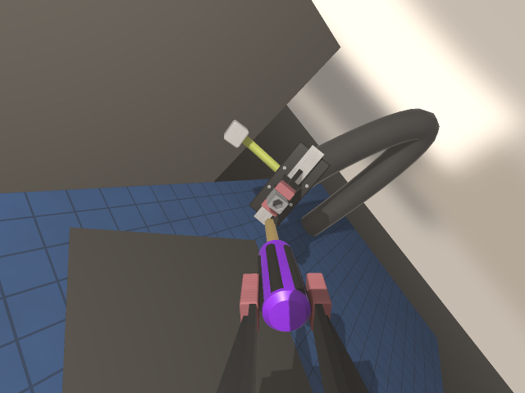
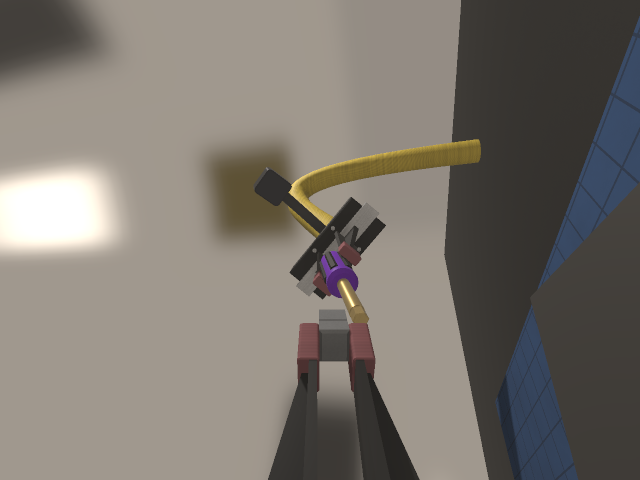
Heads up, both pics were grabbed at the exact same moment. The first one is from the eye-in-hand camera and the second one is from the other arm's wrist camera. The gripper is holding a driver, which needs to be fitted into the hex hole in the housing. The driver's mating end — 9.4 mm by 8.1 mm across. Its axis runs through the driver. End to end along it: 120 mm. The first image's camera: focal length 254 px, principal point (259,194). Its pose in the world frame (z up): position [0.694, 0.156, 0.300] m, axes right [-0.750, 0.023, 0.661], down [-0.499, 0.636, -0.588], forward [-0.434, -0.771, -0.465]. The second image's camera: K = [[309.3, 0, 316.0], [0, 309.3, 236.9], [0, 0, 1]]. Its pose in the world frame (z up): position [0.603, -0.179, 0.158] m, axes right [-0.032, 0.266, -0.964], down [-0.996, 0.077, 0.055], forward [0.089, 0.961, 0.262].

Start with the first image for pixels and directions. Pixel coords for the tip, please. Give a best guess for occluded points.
(269,222)
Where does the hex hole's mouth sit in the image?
(277,204)
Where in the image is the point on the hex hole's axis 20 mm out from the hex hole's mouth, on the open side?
(279,213)
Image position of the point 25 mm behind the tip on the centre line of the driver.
(271,233)
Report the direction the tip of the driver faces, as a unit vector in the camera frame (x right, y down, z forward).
[-0.03, -0.26, 0.97]
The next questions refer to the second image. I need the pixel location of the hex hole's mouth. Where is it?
(331,323)
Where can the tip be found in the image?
(361,320)
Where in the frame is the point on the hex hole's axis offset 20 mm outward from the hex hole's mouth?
(330,308)
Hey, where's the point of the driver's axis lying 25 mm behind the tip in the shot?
(352,302)
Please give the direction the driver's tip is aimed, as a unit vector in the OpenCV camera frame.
[0.08, 0.18, -0.98]
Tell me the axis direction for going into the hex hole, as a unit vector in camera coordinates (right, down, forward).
[0.00, 0.16, -0.99]
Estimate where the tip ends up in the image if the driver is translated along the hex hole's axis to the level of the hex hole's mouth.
(363,327)
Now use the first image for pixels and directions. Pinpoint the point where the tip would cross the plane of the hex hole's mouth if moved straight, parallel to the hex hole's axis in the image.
(269,218)
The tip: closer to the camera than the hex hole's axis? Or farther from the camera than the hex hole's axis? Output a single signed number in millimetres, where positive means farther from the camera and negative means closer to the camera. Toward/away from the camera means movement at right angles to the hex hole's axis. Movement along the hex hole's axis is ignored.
+12.9
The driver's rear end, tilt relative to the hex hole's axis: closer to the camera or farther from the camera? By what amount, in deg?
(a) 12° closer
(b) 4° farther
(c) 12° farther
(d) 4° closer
d
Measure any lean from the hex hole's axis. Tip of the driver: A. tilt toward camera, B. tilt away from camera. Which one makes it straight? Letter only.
A
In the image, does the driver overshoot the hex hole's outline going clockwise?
No.
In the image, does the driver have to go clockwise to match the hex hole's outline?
Yes.
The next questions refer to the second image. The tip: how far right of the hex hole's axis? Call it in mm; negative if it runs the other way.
+15.4
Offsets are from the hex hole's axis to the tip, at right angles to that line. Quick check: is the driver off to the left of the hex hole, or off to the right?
It's off to the right.
